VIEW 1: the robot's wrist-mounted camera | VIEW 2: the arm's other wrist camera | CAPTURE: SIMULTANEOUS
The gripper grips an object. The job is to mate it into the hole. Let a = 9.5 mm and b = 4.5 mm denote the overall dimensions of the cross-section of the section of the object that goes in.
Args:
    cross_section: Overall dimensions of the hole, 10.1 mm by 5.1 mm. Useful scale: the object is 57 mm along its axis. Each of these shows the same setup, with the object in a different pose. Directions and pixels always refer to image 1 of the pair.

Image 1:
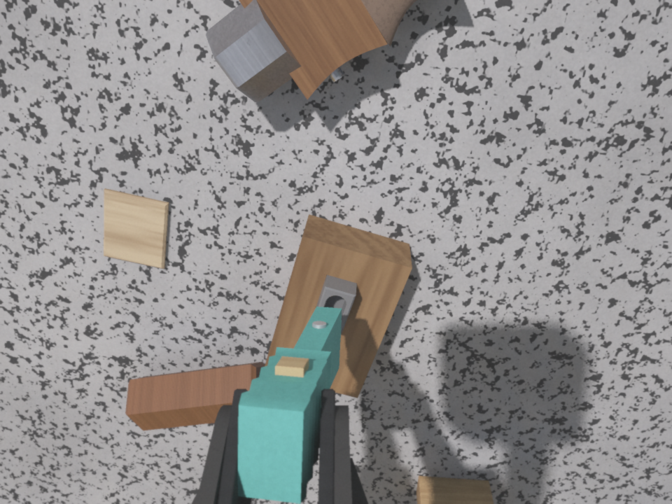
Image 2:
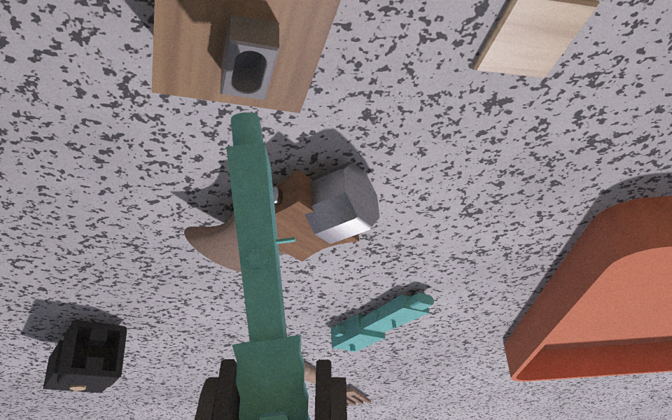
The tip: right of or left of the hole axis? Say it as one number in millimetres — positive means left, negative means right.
-0.2

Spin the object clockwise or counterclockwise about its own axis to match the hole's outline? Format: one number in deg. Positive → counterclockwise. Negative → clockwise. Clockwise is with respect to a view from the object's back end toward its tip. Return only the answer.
-15.8

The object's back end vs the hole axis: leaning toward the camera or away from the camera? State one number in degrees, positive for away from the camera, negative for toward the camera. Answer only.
-18.8

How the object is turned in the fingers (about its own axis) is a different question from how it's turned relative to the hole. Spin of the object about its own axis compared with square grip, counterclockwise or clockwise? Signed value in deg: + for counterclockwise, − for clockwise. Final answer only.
-2.4

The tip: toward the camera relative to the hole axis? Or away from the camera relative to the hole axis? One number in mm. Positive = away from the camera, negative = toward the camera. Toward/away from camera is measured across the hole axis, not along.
-1.5

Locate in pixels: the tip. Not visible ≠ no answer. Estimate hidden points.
[331, 329]

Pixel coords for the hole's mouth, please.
[333, 312]

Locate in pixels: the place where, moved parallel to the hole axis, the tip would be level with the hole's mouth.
[334, 307]

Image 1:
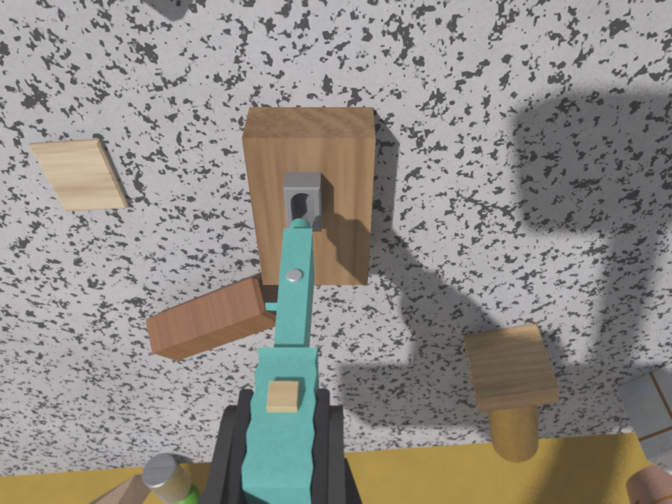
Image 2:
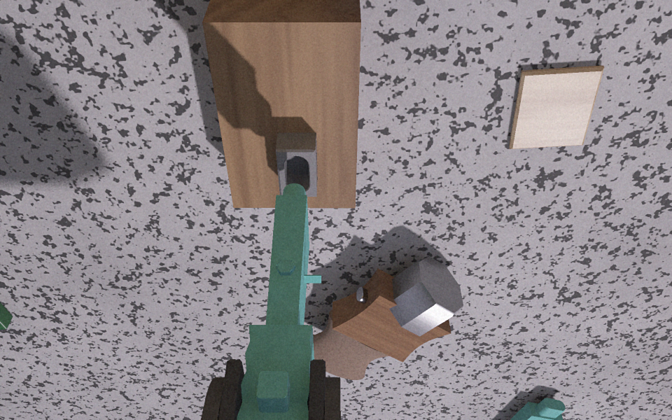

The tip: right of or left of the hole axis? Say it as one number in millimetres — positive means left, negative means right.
0.0

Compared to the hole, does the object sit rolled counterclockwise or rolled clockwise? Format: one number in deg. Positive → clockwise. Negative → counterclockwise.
0.0

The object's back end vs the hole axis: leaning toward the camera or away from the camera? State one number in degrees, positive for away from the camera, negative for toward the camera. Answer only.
0.0

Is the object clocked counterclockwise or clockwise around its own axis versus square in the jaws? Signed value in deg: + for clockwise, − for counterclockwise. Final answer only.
0.0

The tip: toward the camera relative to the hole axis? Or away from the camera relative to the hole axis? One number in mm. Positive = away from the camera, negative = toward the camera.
0.0

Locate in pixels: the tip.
[301, 234]

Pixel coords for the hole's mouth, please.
[303, 211]

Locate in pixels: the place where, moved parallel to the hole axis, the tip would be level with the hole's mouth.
[303, 211]

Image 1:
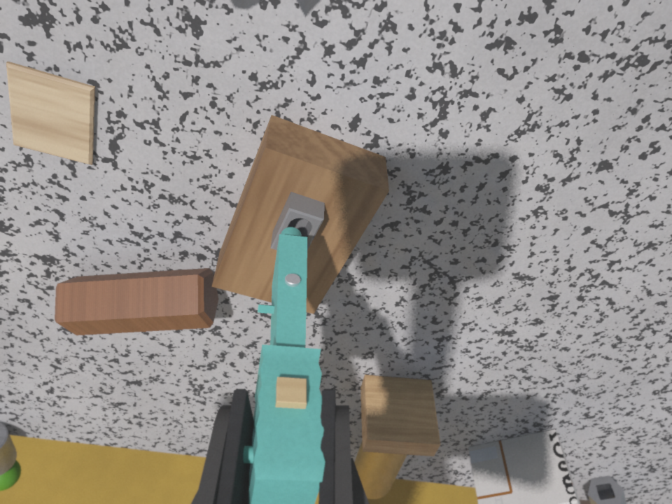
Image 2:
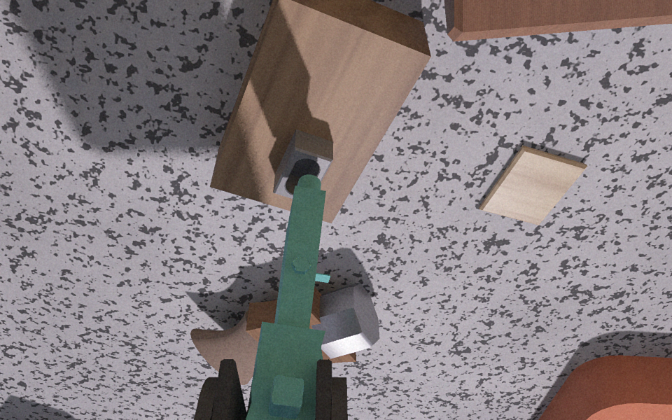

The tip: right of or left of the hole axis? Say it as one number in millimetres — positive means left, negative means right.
1.3

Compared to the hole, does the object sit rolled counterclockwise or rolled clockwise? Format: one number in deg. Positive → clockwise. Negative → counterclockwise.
-12.5

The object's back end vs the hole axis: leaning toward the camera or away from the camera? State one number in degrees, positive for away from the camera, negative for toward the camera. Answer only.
-4.0

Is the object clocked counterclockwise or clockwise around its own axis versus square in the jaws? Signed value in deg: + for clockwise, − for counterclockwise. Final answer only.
10.5

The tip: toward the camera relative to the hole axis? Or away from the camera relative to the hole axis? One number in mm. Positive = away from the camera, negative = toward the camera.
-0.4

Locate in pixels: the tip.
[289, 243]

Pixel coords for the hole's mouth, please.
[296, 235]

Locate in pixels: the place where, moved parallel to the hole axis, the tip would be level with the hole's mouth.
[290, 233]

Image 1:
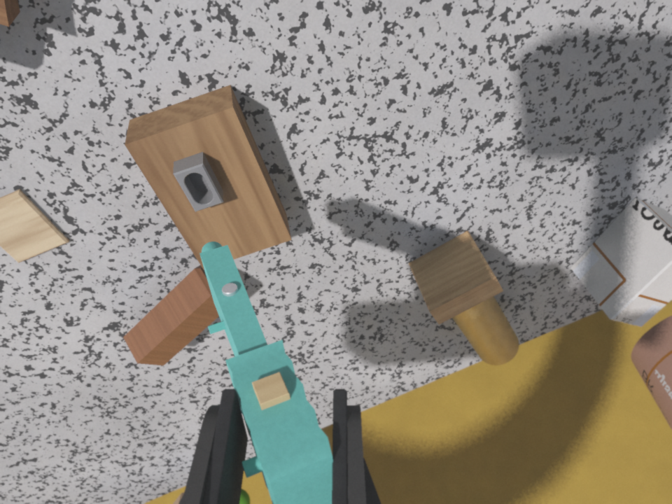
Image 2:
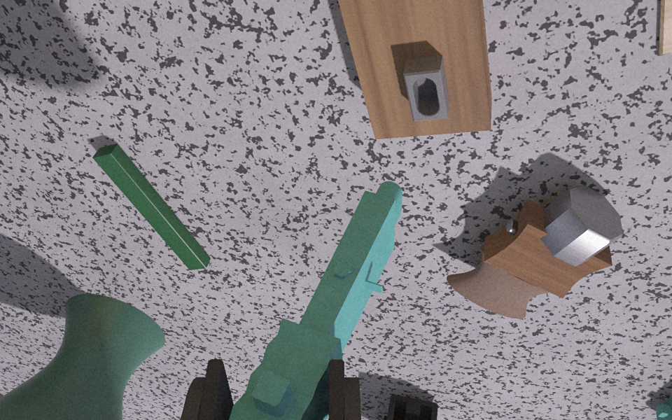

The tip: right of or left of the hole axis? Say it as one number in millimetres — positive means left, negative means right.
-3.1

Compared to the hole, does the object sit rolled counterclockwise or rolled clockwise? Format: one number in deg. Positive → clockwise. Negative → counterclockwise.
12.2

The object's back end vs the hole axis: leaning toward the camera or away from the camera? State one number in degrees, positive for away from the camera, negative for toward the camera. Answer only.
-4.6

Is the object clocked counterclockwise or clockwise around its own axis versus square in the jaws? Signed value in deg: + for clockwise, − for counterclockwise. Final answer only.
-3.7

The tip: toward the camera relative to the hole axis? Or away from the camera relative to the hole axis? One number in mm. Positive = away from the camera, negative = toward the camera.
-2.7

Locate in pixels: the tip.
[214, 258]

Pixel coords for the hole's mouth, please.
[199, 189]

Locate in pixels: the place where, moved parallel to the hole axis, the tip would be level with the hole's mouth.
[211, 180]

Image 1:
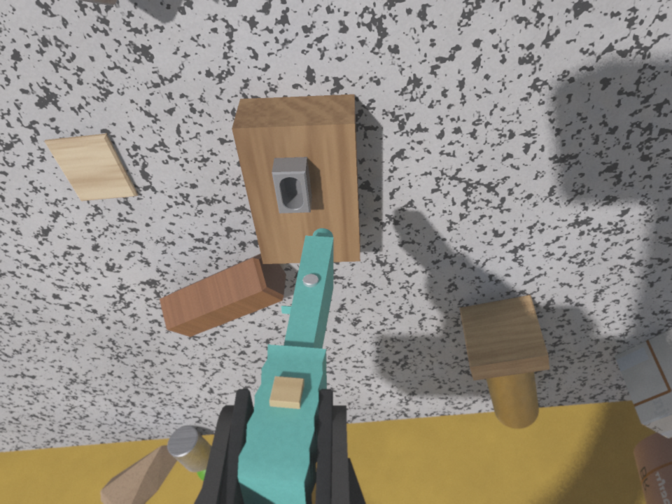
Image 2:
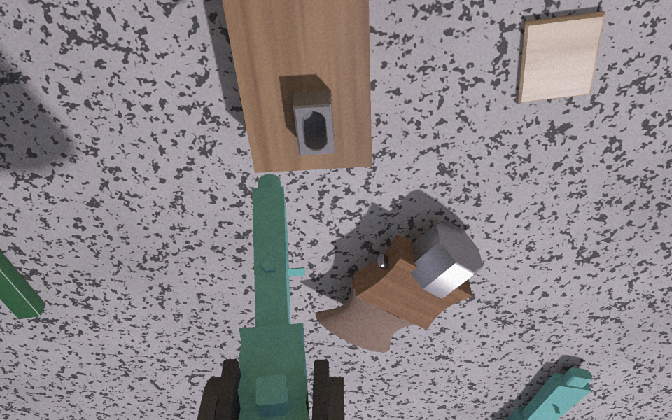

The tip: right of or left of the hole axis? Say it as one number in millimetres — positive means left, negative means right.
-8.3

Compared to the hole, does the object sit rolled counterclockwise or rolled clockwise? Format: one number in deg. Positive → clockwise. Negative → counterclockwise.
3.2

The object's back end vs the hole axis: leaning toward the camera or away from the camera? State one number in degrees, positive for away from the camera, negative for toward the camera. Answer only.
-5.3

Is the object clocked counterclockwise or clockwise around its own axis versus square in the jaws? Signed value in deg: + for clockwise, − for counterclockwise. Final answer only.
0.3

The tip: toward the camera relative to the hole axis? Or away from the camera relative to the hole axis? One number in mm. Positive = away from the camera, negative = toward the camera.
-2.1

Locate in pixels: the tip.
[323, 244]

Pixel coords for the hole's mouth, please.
[291, 194]

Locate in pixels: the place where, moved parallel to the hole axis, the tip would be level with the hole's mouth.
[326, 190]

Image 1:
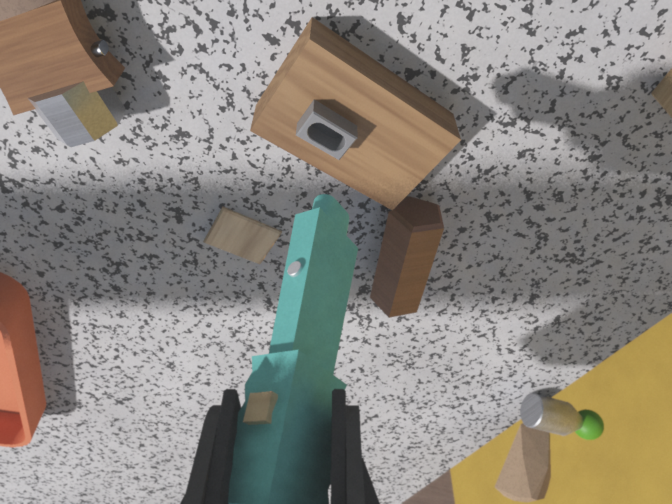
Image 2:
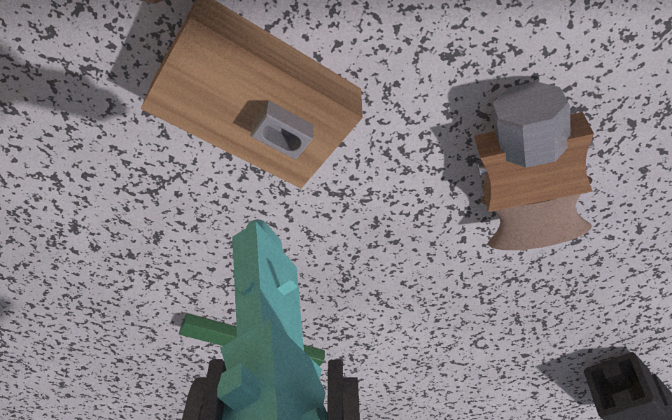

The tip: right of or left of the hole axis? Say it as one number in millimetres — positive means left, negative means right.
-1.6

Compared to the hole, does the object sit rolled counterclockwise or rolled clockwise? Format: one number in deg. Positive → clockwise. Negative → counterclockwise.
23.9

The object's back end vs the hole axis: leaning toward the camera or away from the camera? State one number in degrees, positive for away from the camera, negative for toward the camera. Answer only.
12.3

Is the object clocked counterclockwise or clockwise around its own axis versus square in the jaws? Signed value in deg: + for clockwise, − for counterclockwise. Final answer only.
-32.5

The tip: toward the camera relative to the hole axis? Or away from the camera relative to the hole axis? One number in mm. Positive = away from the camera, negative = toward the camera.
-2.4

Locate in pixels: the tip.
[332, 208]

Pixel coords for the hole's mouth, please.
[326, 137]

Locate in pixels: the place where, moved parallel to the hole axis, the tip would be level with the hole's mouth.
[333, 129]
